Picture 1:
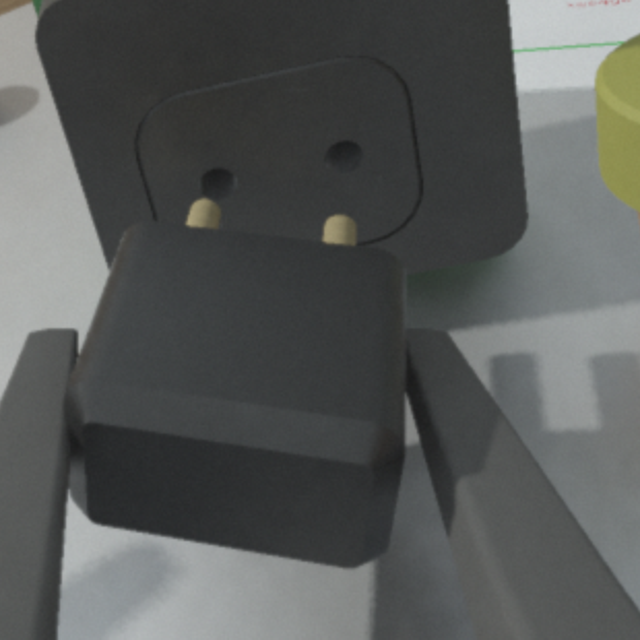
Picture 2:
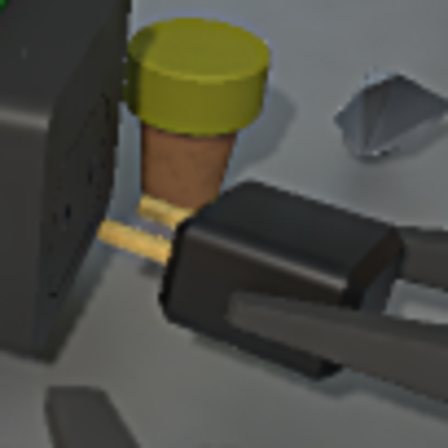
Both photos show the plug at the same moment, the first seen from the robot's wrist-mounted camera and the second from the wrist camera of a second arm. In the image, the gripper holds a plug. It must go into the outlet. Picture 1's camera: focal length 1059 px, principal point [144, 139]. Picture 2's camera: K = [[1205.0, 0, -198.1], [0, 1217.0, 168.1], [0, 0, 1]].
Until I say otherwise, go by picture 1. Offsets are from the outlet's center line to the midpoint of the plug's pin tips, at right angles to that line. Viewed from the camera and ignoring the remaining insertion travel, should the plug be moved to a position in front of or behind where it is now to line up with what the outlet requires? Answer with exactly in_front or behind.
in_front
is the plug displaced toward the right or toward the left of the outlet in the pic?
toward the left
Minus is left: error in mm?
-2 mm
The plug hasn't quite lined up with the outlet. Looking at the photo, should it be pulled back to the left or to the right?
It should be pulled back to the right.
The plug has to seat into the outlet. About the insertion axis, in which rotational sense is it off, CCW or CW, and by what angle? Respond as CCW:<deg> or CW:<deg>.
CW:14
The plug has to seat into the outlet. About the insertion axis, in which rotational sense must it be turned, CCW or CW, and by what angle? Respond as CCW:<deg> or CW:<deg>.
CCW:14
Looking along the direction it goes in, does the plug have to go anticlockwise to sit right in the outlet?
Yes
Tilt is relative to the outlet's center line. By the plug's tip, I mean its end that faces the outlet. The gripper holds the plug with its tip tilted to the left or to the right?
The tip is tilted to the right.
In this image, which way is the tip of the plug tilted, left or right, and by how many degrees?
Right, 12 degrees
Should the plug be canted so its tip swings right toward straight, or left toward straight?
Left
